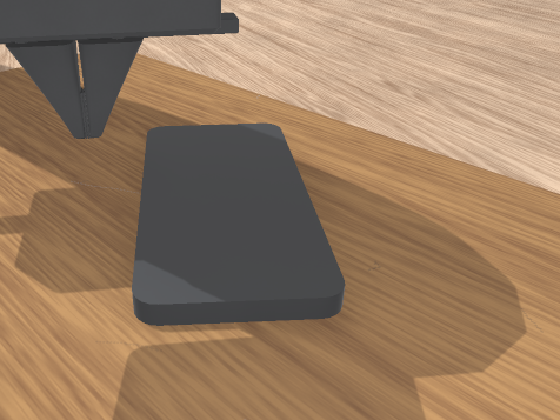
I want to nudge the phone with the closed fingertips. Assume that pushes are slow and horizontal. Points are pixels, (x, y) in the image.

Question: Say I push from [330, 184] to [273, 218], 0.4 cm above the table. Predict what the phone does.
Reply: It slides, and turns clockwise by about 20° (seen from above).
